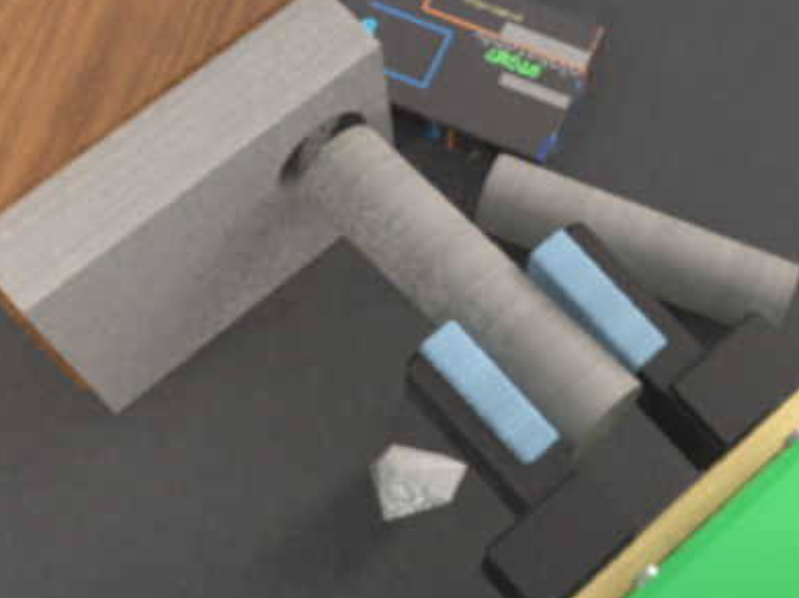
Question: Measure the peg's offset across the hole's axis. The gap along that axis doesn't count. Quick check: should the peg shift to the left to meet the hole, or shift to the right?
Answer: It should shift to the left.
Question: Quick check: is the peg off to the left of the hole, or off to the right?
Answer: It's off to the right.
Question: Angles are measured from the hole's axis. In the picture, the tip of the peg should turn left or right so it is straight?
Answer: right
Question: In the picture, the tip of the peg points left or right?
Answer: left
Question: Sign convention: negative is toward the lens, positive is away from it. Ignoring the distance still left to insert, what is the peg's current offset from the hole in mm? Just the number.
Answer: 1.6
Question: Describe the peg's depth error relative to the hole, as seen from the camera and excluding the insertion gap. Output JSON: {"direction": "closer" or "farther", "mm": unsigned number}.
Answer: {"direction": "farther", "mm": 1.6}
